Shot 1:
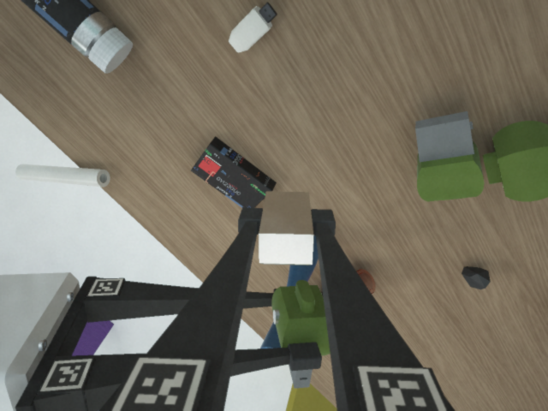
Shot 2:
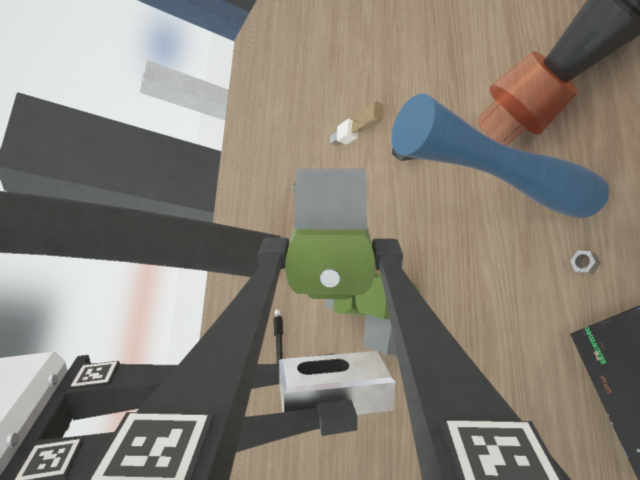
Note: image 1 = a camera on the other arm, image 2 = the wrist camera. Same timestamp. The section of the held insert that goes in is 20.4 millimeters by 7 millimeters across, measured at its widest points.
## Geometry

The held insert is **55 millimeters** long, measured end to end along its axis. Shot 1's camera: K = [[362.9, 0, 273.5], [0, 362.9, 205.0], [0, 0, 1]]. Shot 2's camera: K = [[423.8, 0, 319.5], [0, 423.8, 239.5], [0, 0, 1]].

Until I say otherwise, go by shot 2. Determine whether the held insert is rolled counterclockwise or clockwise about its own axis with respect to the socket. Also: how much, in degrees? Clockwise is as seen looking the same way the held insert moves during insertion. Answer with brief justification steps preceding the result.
Across its tip, its midline runs from (308, 295) to (352, 295)
Matched to the socket, that would run from (308, 297) to (351, 293)
So it's rolled about 12° clockwise
=> Clockwise, 12 degrees

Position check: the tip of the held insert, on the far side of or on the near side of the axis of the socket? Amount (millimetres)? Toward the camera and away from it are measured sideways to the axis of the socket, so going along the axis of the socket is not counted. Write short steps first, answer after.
Shot 2: tip at (330, 295), socket at (323, 366)
Shot 1: tip at (305, 290), socket at (289, 244)
Let g be the gap along the axis, d the offset away from shot 2's camera, and s the offset to the right in shot 2
s ≈ 2.2 mm
In shot 2 it looks 29.7 mm out along the axis: 0.82 g + 0.58 d = 29.7
In shot 1 it looks 8.8 mm across the axis (right is positive): 0.98 d - 0.2 s = 8.8
Solving: g = 29.6 mm, d = 9.4 mm
=> Far side, 9.4 mm

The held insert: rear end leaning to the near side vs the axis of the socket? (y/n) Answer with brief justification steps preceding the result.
Tip at (330, 295)
50 mm back along its center line: (331, 182)
If it were straight, that would be at (333, 181)
The difference has a component of 1.5 px to the near side
At about 0.48 px/mm, that's 1.5 / 0.48 = 3.1 mm
Its rear end leans asin(3.1 / 50) = 4° that way, so its tip points to the far side
=> Yes

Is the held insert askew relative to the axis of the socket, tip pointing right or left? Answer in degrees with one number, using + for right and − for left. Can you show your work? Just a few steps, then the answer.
Tip at (330, 295)
50 mm back along its center line: (331, 182)
If it were straight, that would be at (333, 181)
The difference has a component of 2.1 px left
At about 2.54 px/mm, that's 2.1 / 2.54 = 0.8 mm
Its rear end leans asin(0.8 / 50) = 1° that way, so its tip points right
=> 1
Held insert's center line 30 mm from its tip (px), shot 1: (300, 335)
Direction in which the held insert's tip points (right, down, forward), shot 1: [0.06, -0.92, -0.39]
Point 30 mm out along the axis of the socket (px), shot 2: (324, 304)
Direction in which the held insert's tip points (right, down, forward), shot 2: [0.00, 0.93, 0.37]
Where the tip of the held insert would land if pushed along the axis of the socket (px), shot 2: (328, 354)
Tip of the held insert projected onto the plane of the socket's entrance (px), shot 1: (307, 241)

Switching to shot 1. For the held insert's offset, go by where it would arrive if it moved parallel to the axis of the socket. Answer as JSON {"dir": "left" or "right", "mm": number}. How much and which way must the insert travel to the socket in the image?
{"dir": "left", "mm": 8.6}

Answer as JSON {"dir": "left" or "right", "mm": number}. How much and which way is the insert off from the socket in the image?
{"dir": "right", "mm": 8.6}
